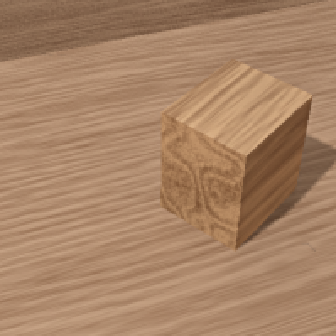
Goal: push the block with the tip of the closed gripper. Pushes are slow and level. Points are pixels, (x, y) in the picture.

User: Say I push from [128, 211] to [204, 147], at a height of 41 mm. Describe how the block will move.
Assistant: It slides, and turns clockwise by about 15° (seen from above).
